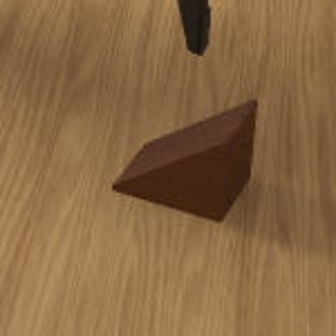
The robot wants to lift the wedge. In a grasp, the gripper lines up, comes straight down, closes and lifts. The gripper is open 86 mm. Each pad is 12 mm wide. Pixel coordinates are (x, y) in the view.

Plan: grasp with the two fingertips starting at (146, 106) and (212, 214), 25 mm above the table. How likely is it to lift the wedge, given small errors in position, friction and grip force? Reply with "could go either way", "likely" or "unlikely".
unlikely
